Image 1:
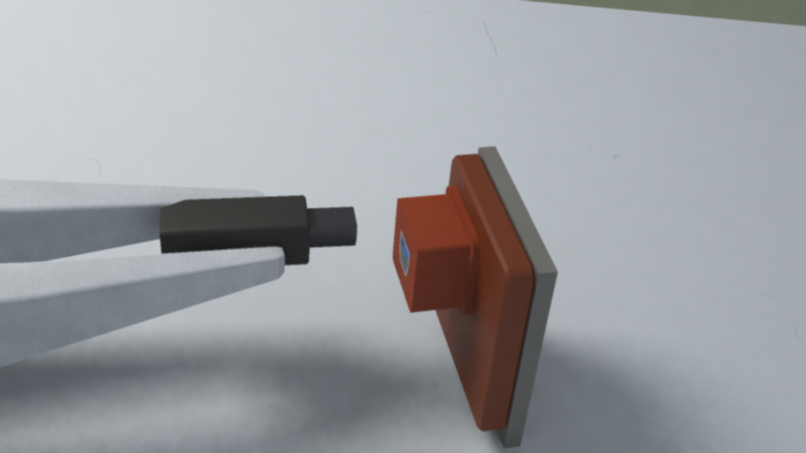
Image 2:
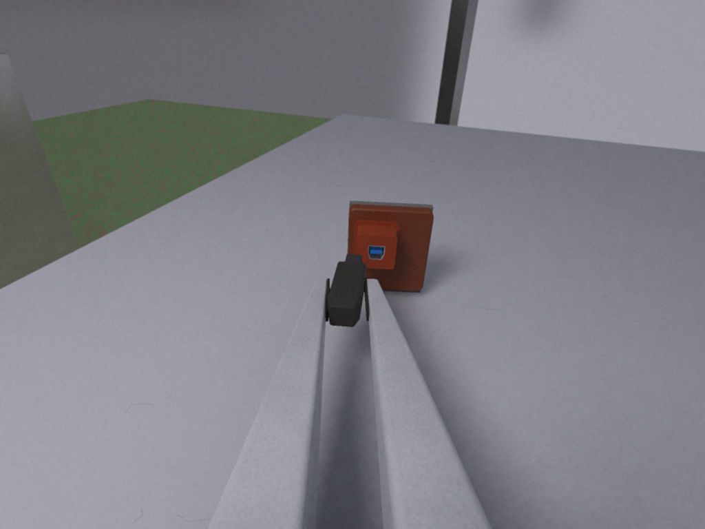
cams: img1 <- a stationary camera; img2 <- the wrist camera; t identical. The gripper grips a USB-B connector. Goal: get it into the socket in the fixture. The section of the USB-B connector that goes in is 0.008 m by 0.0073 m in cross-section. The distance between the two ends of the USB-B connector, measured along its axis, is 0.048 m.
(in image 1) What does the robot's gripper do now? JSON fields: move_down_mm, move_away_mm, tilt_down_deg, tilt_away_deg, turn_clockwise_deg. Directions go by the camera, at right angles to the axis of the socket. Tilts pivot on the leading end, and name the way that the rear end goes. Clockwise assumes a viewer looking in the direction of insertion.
{"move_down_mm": 8.0, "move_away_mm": -8.4, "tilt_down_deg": 3, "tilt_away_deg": -3, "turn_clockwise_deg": 2}
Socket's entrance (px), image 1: [404, 255]
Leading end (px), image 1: [355, 227]
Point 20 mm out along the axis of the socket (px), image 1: [323, 262]
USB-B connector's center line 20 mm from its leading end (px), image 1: [275, 230]
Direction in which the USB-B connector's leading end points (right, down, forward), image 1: [0.99, -0.04, 0.16]
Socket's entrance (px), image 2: [376, 252]
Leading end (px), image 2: [354, 260]
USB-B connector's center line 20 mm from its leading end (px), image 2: [349, 281]
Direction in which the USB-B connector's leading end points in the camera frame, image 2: [0.11, -0.52, 0.85]
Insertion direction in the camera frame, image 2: [0.04, -0.52, 0.85]
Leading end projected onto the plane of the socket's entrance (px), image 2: [355, 250]
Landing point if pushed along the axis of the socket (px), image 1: [394, 224]
